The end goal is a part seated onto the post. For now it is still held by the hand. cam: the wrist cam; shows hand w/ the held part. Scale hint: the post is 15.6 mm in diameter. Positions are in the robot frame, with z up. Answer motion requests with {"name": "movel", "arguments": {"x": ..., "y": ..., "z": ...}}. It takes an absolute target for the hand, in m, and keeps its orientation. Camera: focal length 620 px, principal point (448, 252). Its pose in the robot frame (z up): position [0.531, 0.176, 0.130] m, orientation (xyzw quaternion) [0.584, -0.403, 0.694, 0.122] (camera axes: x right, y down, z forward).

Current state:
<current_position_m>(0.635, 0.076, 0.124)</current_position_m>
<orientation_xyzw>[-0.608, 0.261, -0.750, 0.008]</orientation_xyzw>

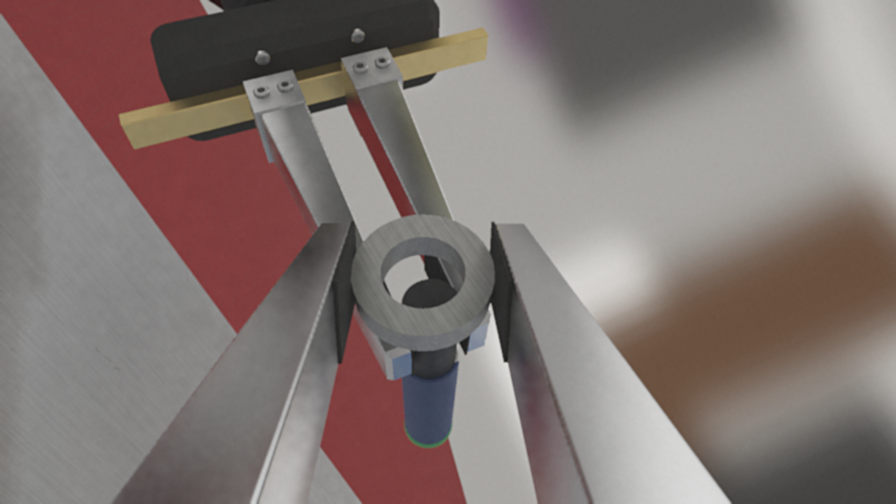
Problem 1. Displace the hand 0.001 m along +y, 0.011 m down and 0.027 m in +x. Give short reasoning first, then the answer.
Now at (0.635, 0.076, 0.124)
Move by (0.027, 0.001, -0.011)
x: 0.635 + 0.027 = 0.662
y: 0.076 + 0.001 = 0.077
z: 0.124 - 0.011 = 0.113
=> {"name": "movel", "arguments": {"x": 0.662, "y": 0.077, "z": 0.113}}
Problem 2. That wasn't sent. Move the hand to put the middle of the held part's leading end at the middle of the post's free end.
{"name": "movel", "arguments": {"x": 0.646, "y": 0.058, "z": 0.123}}
